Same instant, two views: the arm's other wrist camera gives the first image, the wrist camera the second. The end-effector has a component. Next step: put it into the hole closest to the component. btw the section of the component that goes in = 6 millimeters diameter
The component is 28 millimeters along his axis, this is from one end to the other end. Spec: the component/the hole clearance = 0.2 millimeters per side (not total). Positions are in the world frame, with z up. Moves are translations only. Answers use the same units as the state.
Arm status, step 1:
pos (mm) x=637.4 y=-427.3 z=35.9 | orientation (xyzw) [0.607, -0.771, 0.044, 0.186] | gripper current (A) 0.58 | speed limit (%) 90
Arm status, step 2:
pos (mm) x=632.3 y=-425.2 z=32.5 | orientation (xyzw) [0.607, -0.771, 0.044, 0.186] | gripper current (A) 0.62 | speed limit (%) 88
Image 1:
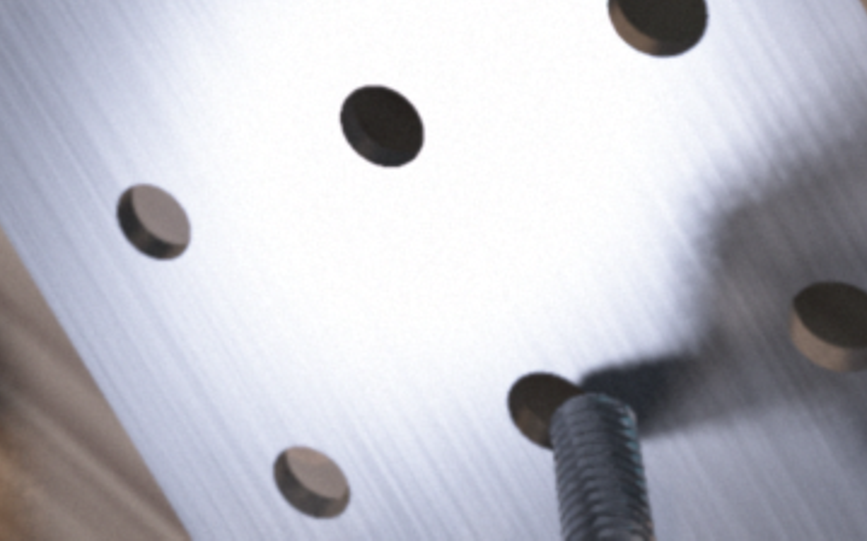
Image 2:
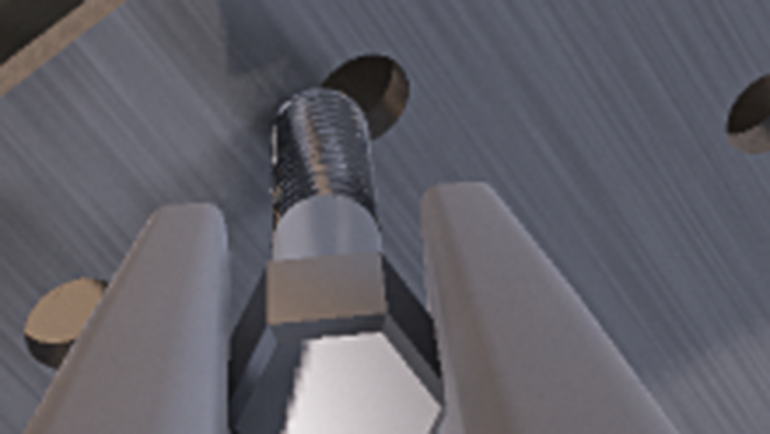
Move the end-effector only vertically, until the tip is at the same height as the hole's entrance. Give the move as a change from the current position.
x=0.0 y=0.0 z=-1.2
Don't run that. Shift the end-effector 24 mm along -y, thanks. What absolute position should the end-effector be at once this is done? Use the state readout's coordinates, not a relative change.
x=632.3 y=-449.2 z=32.5
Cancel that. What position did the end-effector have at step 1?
x=637.4 y=-427.3 z=35.9
